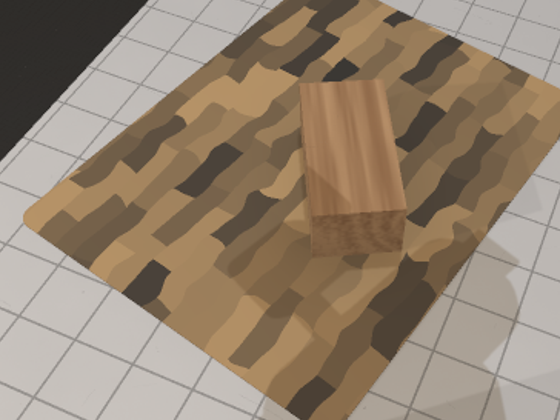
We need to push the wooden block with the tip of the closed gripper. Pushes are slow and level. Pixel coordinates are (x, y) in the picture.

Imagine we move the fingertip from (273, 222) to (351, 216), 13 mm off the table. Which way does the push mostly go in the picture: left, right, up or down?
right

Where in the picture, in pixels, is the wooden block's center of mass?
(349, 165)

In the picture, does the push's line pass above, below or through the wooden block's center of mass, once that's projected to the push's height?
Below it

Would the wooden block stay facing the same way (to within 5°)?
No.
